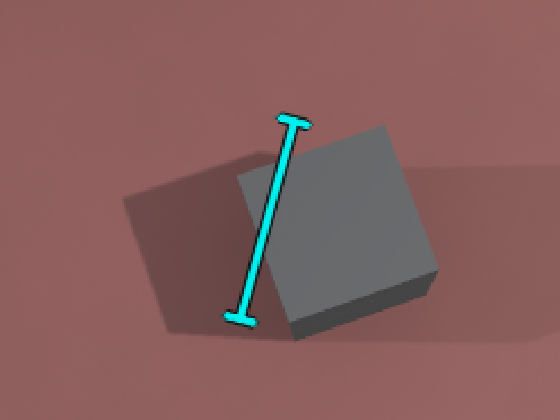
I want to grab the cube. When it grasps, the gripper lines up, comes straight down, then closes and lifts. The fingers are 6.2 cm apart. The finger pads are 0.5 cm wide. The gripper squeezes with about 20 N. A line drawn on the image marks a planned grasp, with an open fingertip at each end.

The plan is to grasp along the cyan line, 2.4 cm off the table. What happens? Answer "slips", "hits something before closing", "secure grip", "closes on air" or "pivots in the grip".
slips
